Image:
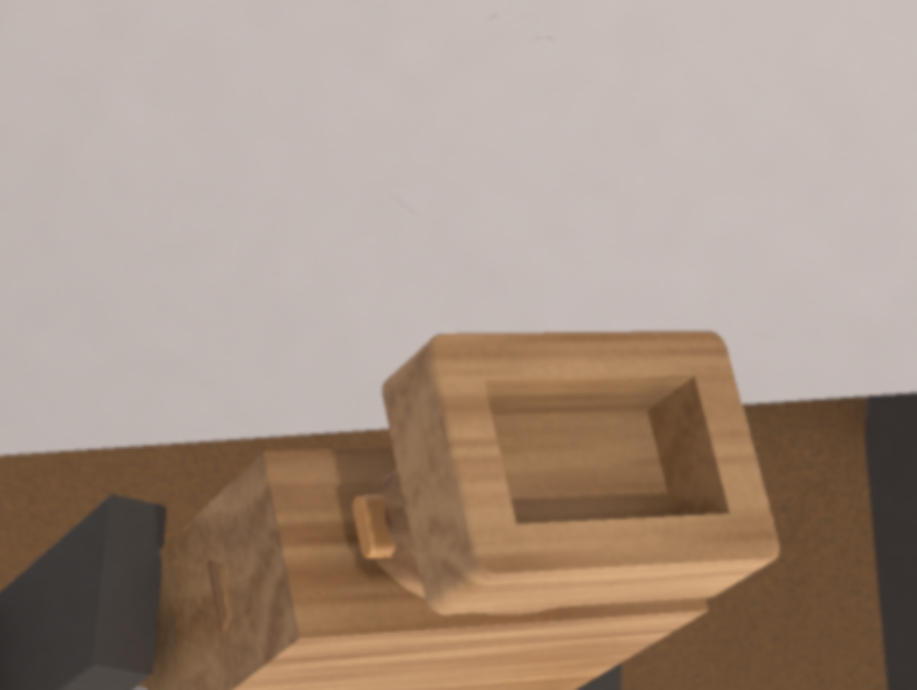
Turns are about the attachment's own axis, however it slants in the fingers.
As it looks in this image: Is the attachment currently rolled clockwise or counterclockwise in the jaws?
counterclockwise

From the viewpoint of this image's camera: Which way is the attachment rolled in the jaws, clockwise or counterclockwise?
counterclockwise

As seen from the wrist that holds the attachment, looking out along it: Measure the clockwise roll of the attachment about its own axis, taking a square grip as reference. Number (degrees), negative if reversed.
+15

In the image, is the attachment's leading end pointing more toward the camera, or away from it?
toward
